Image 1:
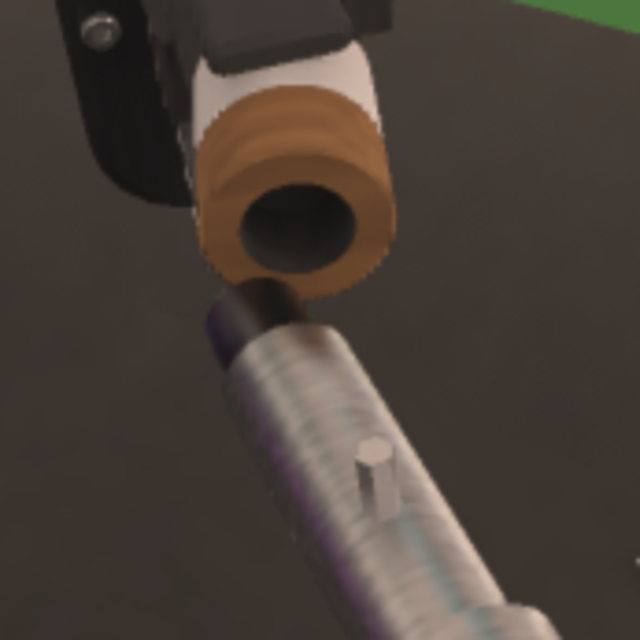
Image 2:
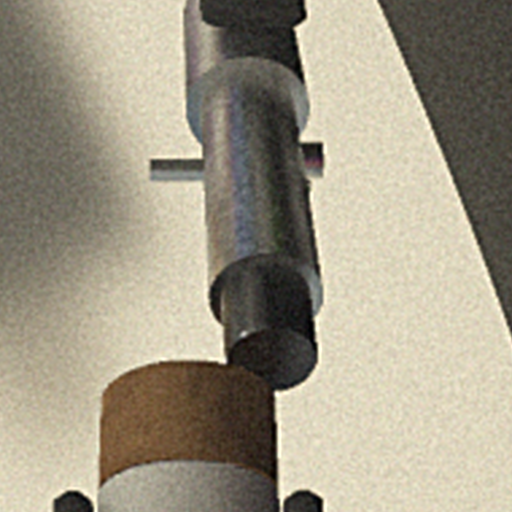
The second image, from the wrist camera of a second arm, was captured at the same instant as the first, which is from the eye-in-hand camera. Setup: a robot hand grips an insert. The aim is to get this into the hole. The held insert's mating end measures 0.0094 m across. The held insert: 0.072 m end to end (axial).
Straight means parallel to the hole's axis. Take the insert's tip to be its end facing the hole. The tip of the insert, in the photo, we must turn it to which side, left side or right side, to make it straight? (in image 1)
right

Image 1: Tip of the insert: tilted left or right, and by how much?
Left by 17°

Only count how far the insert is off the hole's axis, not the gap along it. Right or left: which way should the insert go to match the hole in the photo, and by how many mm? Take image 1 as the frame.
Right, 5 mm

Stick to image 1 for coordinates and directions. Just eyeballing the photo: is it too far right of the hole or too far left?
It's too far left.

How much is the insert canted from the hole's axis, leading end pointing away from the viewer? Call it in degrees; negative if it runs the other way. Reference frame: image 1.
1

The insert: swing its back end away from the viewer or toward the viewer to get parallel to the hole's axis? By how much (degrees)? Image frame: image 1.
Away, 1°

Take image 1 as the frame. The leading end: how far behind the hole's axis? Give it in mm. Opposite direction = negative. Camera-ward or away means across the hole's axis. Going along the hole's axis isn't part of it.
9

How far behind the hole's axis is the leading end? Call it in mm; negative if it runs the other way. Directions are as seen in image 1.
9
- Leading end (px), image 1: (251, 316)
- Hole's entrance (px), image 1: (298, 229)
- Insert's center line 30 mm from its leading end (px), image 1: (376, 534)
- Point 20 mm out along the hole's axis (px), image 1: (315, 381)
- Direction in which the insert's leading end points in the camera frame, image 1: [-0.41, -0.74, 0.54]
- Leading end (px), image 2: (271, 361)
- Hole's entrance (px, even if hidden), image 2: (188, 399)
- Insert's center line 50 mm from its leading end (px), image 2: (246, 94)
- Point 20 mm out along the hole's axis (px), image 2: (187, 238)
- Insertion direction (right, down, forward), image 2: [-0.04, 0.89, -0.45]
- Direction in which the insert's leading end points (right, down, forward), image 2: [-0.06, 0.73, -0.69]
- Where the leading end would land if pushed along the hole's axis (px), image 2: (272, 374)
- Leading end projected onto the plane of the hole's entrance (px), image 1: (251, 306)

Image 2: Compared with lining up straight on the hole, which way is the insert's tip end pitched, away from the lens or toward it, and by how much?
Toward the lens, 17°

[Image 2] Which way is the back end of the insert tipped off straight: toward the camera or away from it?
The back end is tipped away from the camera.

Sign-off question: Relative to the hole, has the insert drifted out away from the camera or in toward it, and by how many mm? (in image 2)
In toward the camera, 5 mm

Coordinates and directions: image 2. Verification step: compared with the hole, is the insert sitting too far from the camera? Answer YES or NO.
NO
